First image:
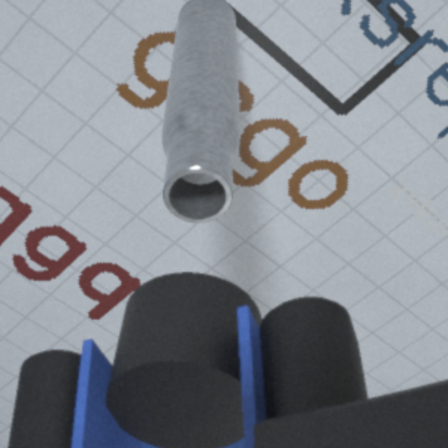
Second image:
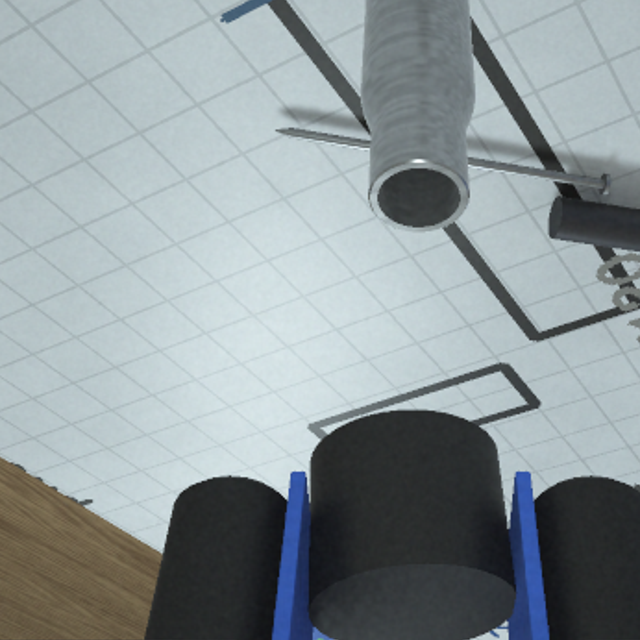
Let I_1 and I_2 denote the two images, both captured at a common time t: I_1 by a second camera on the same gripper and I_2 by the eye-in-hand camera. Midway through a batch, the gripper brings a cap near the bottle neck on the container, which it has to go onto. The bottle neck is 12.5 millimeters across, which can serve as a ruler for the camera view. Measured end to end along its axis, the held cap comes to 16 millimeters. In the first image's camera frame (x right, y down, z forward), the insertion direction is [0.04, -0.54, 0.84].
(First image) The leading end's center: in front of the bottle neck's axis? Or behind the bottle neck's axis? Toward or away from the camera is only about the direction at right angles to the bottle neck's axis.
in front
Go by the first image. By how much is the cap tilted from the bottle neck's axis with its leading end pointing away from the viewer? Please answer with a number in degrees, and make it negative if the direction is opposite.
-1.3
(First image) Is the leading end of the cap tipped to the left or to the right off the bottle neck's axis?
right
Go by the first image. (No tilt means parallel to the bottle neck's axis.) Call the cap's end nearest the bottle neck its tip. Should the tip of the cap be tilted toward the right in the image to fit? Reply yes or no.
no
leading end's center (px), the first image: (193, 320)
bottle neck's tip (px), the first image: (197, 196)
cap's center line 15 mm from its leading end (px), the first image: (181, 406)
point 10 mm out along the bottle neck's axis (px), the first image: (195, 231)
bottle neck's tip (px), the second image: (418, 198)
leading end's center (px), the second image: (404, 460)
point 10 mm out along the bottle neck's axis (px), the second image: (419, 258)
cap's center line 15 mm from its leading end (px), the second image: (413, 603)
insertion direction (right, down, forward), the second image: [0.00, -0.74, 0.68]
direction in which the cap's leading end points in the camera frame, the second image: [-0.06, -0.73, 0.68]
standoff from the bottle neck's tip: 34.5 mm
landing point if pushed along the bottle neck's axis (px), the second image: (405, 217)
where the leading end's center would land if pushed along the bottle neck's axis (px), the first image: (200, 179)
